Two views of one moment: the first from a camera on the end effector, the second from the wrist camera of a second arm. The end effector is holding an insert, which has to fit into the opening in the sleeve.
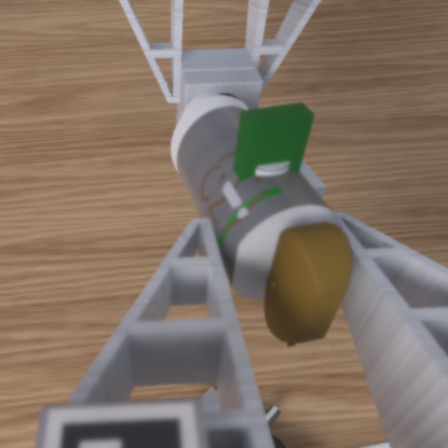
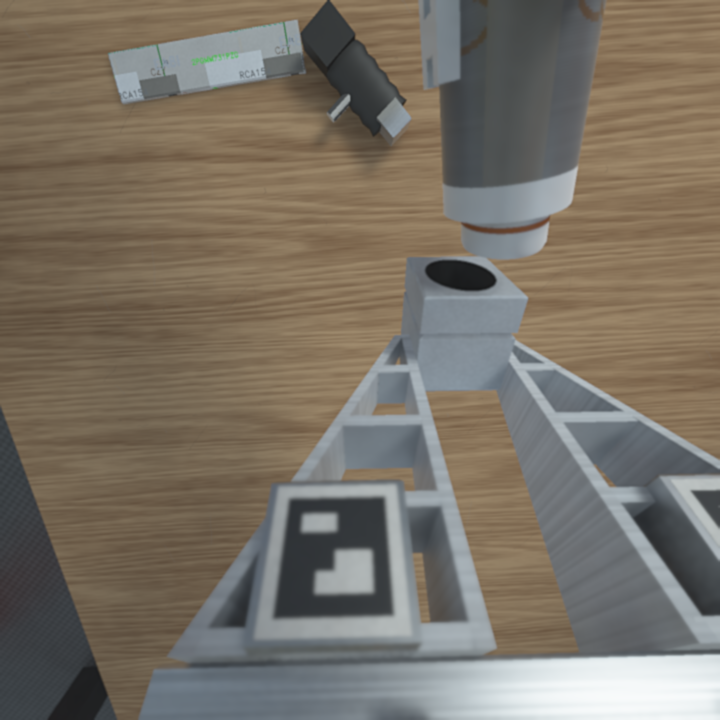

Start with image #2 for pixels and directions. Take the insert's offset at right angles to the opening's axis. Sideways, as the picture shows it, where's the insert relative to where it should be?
Too far right
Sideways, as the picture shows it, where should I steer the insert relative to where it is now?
Further left
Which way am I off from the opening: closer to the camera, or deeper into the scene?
Closer to the camera.
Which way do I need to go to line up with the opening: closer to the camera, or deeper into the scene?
Deeper into the scene.
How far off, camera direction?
2 mm too close to the camera.
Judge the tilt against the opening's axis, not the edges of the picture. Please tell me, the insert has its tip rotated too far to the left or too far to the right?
Too far to the right.
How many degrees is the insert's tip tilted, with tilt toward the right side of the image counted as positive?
9.3°
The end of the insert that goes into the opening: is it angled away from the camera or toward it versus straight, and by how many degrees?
Away from the camera, 4.6°
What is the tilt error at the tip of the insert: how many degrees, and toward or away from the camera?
4.6° away from the camera
